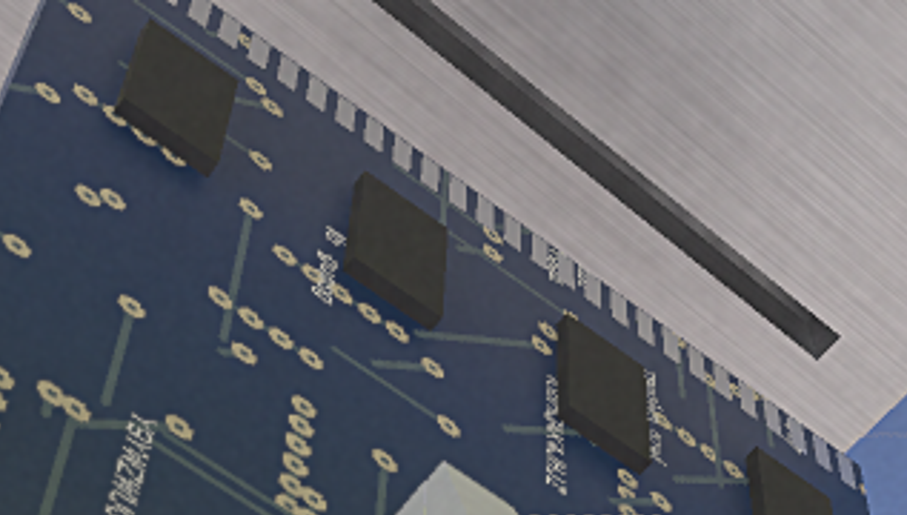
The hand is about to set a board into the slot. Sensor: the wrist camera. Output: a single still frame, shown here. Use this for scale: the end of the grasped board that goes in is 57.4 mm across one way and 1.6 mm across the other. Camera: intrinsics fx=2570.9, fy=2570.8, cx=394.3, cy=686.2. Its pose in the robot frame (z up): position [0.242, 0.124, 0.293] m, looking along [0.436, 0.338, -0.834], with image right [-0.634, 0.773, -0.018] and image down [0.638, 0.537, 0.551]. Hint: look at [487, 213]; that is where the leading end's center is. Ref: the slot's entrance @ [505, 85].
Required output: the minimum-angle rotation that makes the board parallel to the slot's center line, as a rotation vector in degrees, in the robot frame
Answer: [0, -3, 0]
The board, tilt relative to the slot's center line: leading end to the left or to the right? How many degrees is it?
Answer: 1.6° right
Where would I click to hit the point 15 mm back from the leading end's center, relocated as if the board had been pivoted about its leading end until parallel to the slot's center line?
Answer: [490, 324]
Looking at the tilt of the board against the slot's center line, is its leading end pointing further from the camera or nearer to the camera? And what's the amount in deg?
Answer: 2.0° nearer
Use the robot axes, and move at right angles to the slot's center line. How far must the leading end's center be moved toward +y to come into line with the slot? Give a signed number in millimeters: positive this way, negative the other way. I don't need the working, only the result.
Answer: 0
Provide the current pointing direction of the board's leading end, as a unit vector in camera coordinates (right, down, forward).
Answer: [0.04, -0.58, 0.81]
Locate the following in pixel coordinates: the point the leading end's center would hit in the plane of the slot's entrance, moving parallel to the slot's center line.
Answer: [484, 104]
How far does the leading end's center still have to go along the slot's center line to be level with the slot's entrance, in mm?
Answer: 18 mm
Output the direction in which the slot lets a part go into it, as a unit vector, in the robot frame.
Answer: [0.00, 0.00, -1.00]
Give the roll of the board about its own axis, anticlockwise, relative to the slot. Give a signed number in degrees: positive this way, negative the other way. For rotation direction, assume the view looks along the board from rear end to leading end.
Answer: 2.8
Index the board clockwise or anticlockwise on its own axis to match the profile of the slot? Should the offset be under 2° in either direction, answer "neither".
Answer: Clockwise
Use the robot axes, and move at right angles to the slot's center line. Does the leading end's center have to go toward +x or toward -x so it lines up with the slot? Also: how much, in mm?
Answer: 2 mm -x
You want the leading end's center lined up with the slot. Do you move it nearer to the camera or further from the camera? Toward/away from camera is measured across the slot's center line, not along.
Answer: Nearer
